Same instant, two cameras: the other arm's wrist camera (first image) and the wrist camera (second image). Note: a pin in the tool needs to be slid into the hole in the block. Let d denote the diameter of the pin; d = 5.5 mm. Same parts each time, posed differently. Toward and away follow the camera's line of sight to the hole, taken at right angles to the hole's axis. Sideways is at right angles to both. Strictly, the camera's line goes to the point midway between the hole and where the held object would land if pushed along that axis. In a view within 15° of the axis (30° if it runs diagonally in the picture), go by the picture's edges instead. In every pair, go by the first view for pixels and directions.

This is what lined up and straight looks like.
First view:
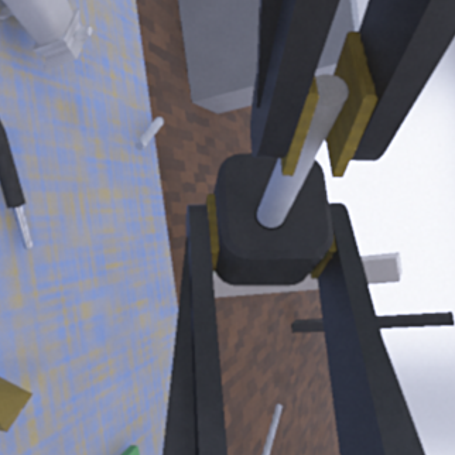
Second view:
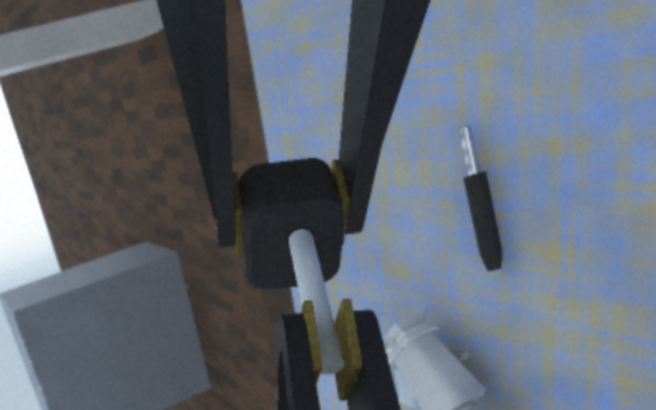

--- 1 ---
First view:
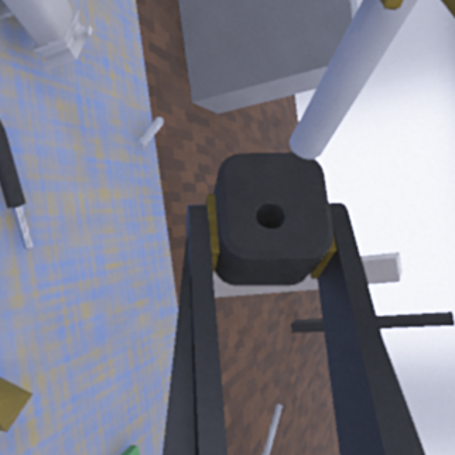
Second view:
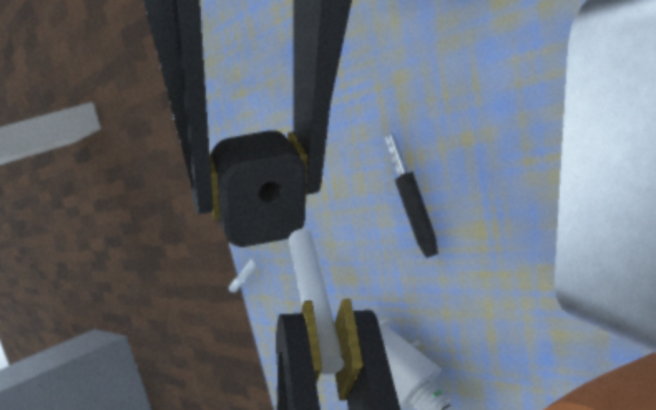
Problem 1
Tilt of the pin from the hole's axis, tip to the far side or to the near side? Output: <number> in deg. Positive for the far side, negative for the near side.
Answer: -10
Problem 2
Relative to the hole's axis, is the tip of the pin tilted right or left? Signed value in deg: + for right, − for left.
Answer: -3
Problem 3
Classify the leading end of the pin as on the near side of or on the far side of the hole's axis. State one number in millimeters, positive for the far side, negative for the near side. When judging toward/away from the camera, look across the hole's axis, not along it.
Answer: -1.7
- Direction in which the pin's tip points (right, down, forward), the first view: [-0.09, 0.47, 0.88]

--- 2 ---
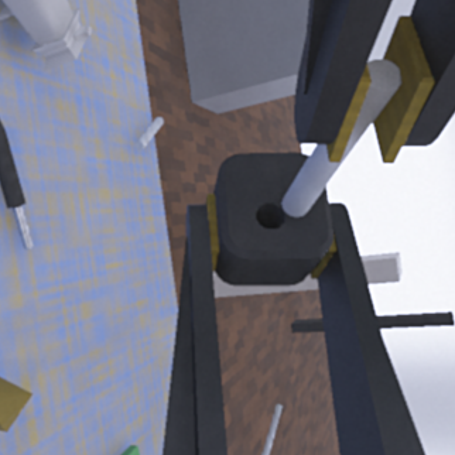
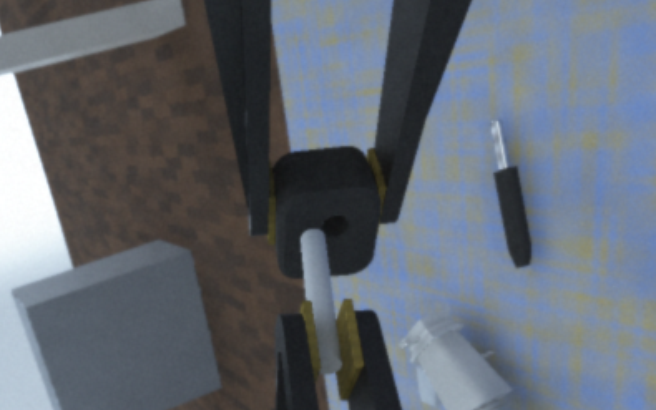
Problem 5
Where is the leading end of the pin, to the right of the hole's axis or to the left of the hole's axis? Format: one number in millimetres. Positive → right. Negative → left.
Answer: 3.6
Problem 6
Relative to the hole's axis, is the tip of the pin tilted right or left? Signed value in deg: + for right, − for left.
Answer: -3
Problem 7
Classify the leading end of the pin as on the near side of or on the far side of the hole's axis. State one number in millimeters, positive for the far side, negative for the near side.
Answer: 4.2
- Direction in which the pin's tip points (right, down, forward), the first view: [-0.02, 0.35, 0.93]

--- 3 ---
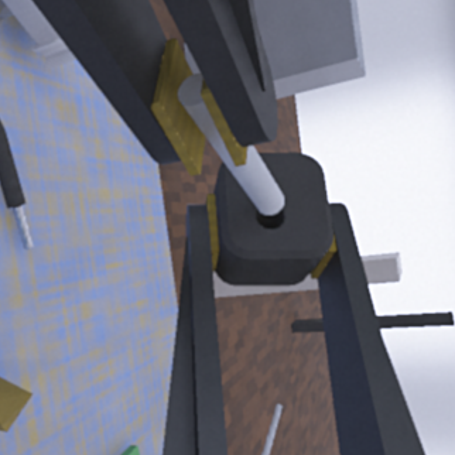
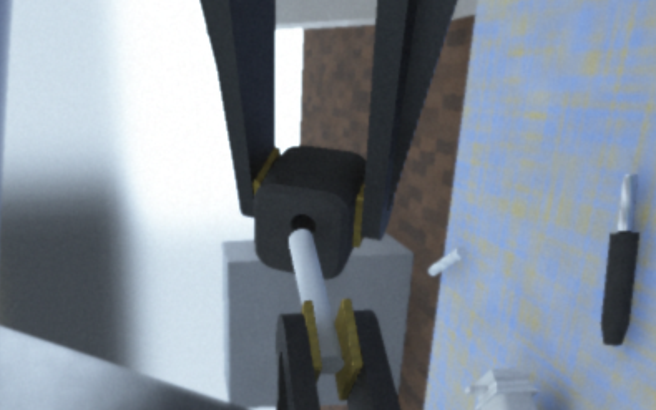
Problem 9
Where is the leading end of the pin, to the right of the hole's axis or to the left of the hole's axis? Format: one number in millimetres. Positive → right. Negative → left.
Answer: -1.0
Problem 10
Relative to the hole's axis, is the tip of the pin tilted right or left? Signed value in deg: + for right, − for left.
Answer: 24
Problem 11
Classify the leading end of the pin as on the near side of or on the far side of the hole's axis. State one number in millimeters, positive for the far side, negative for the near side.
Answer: 1.2
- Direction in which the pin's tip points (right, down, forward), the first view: [0.49, 0.32, 0.81]

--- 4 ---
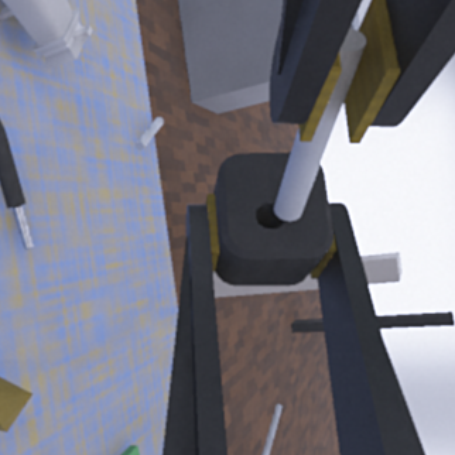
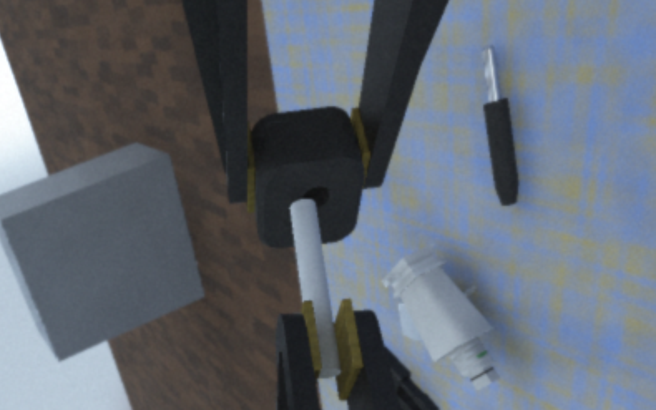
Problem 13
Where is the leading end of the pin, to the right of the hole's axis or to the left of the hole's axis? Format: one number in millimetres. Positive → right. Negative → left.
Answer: 2.7
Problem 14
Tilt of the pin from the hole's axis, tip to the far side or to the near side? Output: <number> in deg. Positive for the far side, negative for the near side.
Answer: -10
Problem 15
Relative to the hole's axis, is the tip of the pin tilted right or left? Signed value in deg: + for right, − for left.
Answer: 5
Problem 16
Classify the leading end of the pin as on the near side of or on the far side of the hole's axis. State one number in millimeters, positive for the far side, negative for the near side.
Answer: 1.9
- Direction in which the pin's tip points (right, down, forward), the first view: [0.04, 0.54, 0.84]
